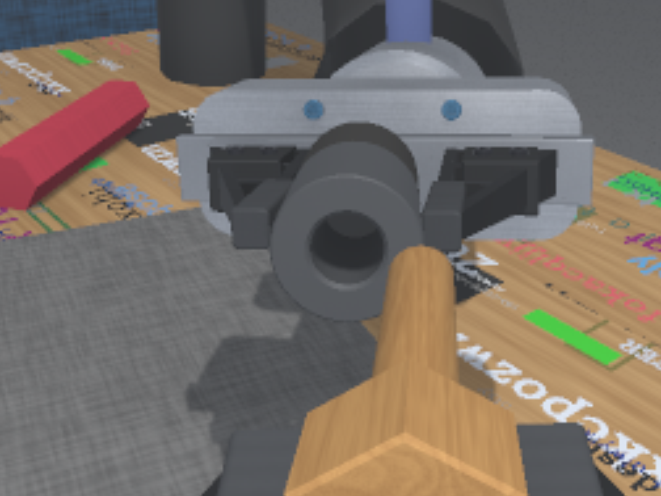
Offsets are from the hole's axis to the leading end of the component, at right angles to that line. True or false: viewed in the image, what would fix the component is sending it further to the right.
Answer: False
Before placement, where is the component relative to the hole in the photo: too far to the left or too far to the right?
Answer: It's too far to the right.
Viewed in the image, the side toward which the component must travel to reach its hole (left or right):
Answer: Left
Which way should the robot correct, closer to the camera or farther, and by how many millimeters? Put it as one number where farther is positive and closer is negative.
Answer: +2.1 mm
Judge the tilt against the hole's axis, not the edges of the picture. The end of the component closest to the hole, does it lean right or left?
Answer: It leans right.
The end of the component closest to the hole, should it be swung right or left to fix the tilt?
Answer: It should be swung left.
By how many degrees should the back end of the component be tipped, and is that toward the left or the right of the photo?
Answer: 2.4°, toward the right.
